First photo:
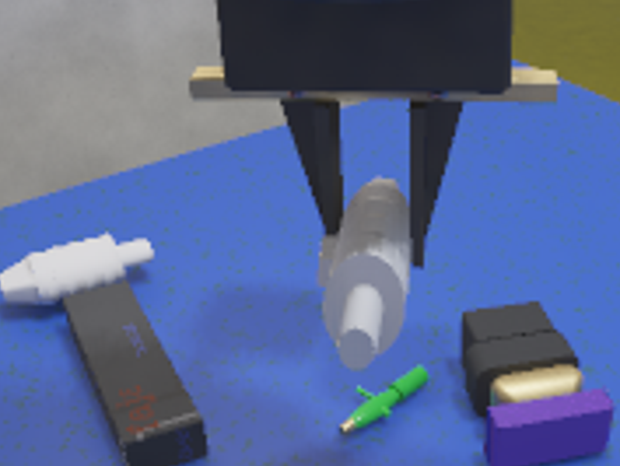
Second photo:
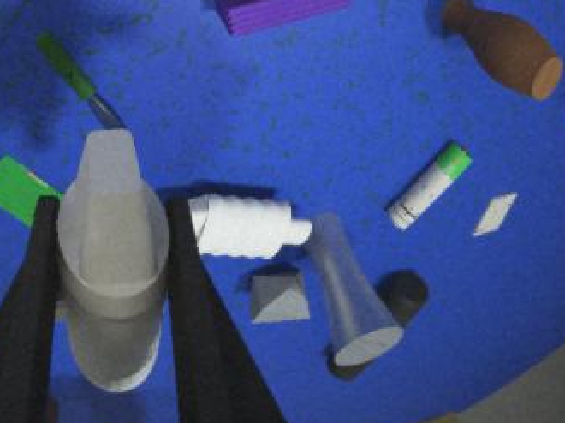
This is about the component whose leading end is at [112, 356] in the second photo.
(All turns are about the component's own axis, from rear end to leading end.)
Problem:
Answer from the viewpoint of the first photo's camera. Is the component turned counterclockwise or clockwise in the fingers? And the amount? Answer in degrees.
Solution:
6° clockwise
